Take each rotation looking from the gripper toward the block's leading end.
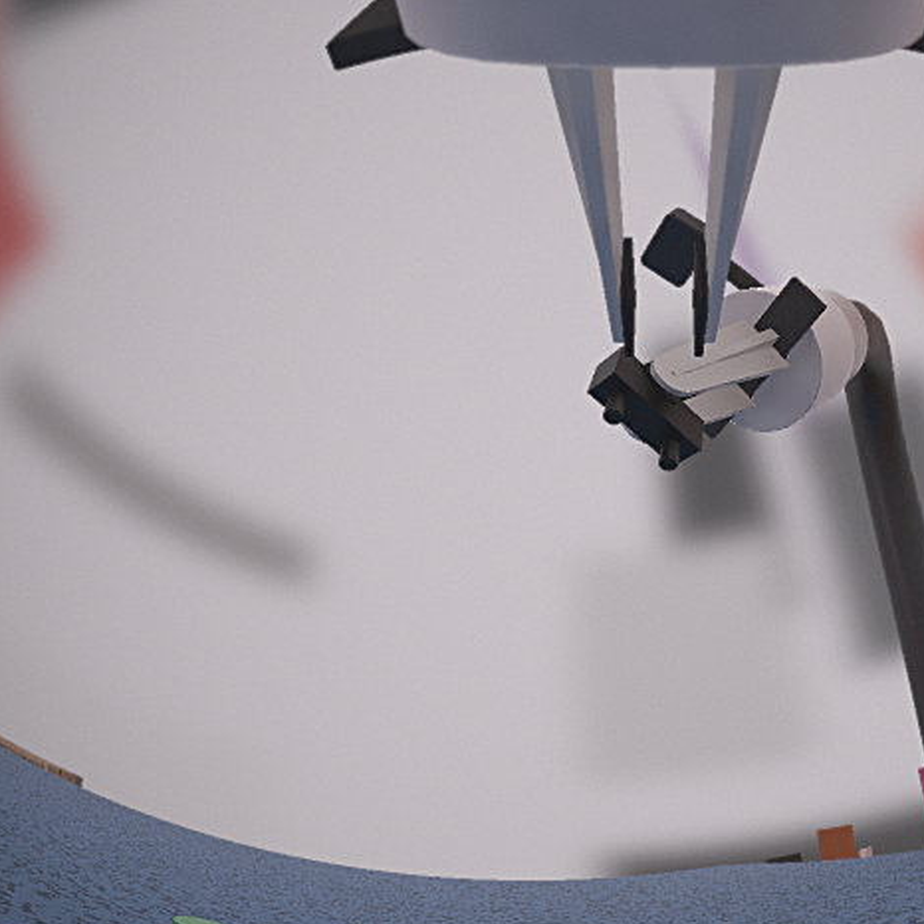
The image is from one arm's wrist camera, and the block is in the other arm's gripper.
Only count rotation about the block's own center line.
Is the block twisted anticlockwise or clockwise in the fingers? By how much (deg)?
18 degrees anticlockwise
